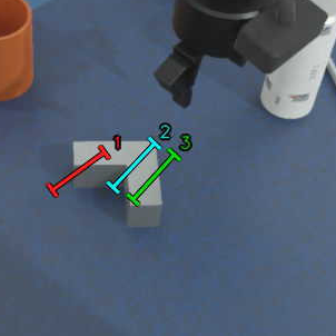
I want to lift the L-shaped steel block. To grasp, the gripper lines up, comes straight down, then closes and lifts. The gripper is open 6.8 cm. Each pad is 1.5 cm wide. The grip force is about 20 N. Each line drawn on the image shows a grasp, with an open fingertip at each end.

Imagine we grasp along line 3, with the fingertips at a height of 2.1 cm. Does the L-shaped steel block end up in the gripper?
No.
